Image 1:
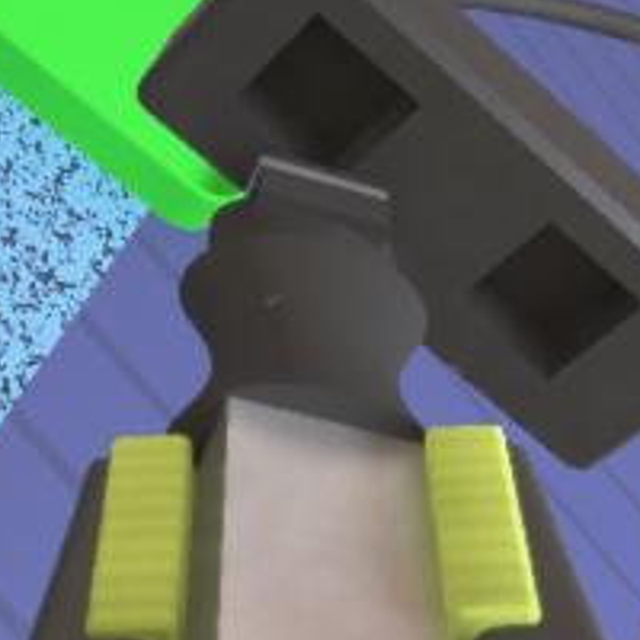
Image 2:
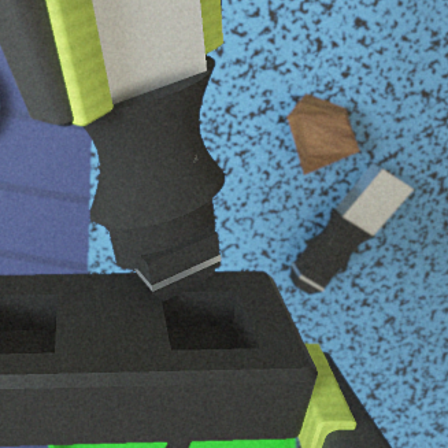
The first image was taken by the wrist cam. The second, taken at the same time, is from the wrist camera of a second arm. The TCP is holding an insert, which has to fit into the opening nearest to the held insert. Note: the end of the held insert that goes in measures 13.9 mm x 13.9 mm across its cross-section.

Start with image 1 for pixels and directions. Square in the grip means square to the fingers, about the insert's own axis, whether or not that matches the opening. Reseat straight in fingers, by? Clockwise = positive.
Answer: -20.9°
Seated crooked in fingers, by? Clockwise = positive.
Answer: +20.9°
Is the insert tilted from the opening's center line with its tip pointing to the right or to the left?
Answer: left
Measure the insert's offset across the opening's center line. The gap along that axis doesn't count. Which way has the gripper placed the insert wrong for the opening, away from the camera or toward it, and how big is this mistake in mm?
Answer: Away from the camera, 10.4 mm.
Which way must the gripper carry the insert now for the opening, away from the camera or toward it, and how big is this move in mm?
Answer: Toward the camera, 10.4 mm.
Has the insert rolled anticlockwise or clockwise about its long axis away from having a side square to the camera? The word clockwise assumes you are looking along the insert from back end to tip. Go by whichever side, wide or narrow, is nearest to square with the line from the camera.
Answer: clockwise
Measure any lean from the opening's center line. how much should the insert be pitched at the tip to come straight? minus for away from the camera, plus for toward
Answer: -3.8°
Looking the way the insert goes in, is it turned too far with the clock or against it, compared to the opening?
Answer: Against it
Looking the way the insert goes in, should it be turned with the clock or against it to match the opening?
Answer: With it
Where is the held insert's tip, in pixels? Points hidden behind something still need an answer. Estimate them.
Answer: (300, 194)
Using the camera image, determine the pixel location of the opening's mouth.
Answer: (323, 105)
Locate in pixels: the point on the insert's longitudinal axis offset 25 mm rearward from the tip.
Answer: (305, 344)
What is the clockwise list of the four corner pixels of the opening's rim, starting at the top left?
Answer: (317, 11), (421, 105), (328, 192), (227, 105)
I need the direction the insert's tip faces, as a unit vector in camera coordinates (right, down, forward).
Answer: [-0.02, -0.54, 0.84]
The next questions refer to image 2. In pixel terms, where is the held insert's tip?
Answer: (172, 279)
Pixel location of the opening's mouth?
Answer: (206, 318)
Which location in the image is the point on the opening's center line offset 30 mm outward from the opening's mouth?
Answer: (227, 170)
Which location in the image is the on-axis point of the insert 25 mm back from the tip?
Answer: (153, 167)
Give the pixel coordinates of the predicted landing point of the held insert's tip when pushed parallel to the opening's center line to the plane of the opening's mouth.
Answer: (171, 287)
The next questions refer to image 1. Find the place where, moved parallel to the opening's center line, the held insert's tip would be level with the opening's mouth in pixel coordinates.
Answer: (303, 187)
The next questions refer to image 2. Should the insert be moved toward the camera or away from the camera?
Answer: toward the camera
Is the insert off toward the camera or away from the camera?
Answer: away from the camera
